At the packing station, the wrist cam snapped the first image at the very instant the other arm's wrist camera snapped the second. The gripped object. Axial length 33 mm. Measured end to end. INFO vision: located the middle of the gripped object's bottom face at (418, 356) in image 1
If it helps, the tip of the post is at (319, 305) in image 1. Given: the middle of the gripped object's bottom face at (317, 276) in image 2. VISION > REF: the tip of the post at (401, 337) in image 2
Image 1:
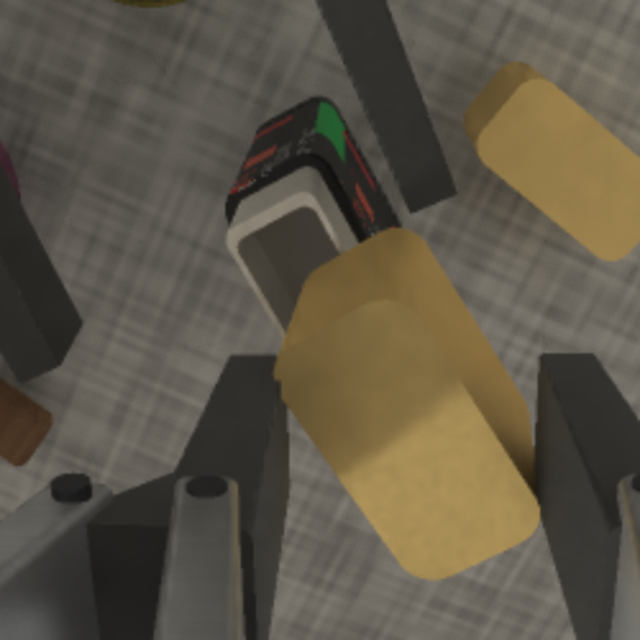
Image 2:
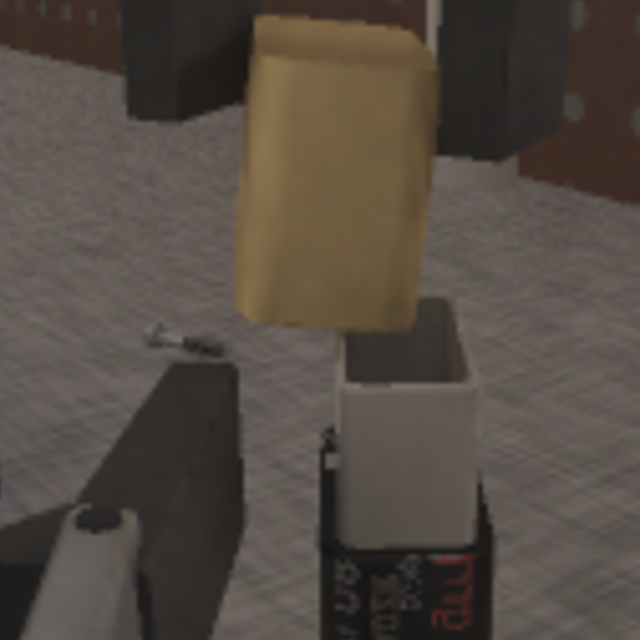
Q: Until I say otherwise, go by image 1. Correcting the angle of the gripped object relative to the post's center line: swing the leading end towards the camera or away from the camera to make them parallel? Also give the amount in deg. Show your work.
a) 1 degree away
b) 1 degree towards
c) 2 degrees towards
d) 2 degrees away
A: Leading end at (418, 356)
30 mm back along its center line: (410, 438)
If it were straight, that would be at (429, 430)
The difference has a component of 8.1 px away from the camera
At about 6.24 px/mm, that's 8.1 / 6.24 = 1.3 mm
Its rear end leans asin(1.3 / 30) = 2° that way, so its leading end points towards the camera
=> d
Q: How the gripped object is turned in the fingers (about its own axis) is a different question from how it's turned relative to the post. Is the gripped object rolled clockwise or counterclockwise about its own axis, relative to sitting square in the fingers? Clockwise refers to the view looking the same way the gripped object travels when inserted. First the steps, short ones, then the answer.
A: Across its leading end, its midline runs from (360, 387) to (477, 324)
Square in the fingers, that would run from (349, 354) to (486, 358)
So it's rolled about 32° counterclockwise
=> Counterclockwise
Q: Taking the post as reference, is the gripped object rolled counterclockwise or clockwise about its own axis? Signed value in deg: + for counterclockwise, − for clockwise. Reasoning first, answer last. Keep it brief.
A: Across its leading end, its midline runs from (360, 387) to (477, 324)
Matched to the post, that would run from (358, 383) to (479, 327)
So it's rolled about 4° counterclockwise
=> 4
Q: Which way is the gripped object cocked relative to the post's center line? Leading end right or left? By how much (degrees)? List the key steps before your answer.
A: Leading end at (418, 356)
30 mm back along its center line: (410, 438)
If it were straight, that would be at (429, 430)
The difference has a component of 18.6 px left
At about 6.9 px/mm, that's 18.6 / 6.9 = 2.7 mm
Its rear end leans asin(2.7 / 30) = 5° that way, so its leading end points right
=> Right, 5 degrees
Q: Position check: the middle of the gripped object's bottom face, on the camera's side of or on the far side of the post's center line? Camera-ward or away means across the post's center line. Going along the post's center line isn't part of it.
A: Far side
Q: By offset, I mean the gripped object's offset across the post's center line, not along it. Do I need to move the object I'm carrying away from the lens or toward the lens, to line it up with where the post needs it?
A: I need to move it toward the lens.
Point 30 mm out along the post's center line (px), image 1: (314, 371)
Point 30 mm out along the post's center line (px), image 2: (404, 108)
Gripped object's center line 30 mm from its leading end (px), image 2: (339, 62)
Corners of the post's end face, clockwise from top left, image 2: (335, 293), (454, 292), (482, 390), (337, 391)
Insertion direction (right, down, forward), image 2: [-0.02, 0.96, 0.29]
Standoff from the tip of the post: 3.7 mm
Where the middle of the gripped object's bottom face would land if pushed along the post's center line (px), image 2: (317, 302)
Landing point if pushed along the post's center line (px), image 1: (416, 348)
